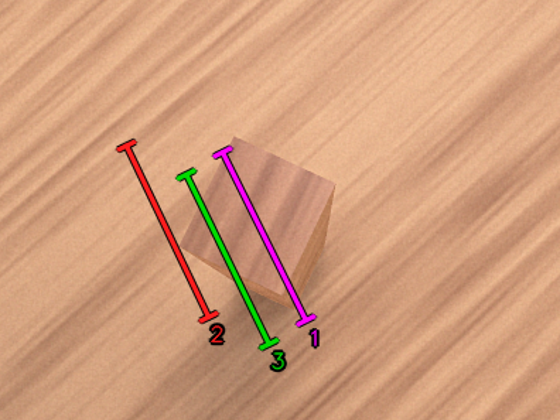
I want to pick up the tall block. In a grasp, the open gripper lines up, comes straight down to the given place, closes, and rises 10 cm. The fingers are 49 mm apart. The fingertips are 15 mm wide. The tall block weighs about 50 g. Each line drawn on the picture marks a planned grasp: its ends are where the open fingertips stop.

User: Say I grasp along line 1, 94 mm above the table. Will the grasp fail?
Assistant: No
